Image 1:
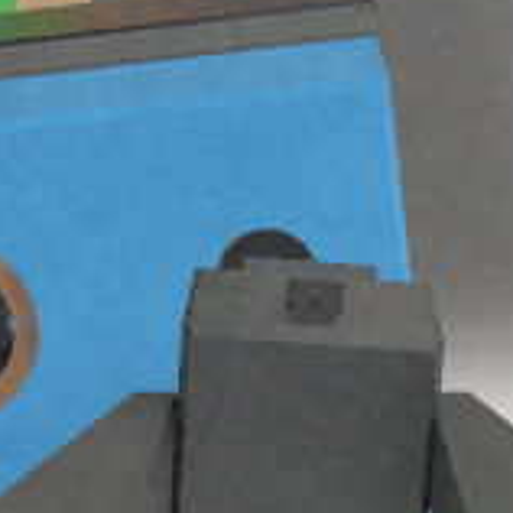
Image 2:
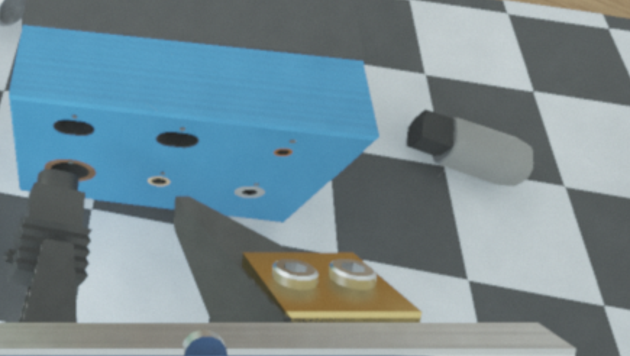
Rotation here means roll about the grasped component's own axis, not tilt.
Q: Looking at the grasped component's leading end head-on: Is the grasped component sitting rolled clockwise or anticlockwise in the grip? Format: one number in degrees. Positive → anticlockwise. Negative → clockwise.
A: 4

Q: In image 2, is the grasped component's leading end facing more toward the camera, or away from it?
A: away

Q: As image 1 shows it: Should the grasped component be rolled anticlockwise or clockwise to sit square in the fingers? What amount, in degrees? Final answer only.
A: anticlockwise, 4 degrees
